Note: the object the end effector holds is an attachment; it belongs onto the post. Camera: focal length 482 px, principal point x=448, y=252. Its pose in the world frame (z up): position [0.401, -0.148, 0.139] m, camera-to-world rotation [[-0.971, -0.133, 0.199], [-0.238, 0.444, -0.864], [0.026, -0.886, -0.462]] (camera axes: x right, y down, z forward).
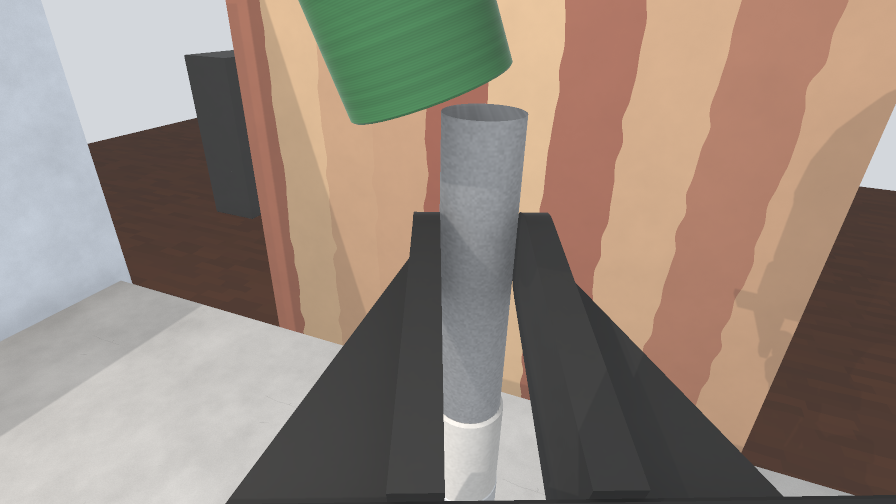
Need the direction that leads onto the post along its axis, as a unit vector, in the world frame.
[0.00, 0.00, -1.00]
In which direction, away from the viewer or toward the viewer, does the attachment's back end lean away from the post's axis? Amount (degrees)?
Toward, 1°
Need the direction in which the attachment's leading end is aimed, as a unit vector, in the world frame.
[-0.34, -0.09, -0.94]
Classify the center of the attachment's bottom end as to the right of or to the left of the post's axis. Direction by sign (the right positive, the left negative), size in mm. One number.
-7.9
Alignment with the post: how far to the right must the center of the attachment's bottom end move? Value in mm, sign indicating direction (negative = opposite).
7.9
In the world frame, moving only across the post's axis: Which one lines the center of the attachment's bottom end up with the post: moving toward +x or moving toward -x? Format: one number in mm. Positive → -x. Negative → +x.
6.0
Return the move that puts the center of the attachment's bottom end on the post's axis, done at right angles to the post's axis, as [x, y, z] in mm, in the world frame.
[-6.0, -9.6, 0.0]
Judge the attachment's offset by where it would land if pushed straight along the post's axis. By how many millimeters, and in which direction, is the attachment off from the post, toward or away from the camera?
8.1 mm toward the camera
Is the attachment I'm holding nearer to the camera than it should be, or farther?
It's nearer than it should be.
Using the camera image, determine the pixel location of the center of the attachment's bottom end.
x=430, y=91
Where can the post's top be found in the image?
x=484, y=111
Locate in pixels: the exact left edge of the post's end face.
x=441, y=110
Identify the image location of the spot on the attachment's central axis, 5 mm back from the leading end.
x=417, y=54
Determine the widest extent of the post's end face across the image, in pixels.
87 px
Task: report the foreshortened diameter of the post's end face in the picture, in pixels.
18 px
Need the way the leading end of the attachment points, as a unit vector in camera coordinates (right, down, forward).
[0.33, 0.84, 0.44]
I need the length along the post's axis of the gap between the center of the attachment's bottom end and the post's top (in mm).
4.1 mm
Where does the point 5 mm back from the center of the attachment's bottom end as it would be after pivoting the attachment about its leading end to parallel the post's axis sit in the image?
x=430, y=52
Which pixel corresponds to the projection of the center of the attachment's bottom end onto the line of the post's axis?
x=486, y=84
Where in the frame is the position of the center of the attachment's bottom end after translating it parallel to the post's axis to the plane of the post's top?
x=430, y=121
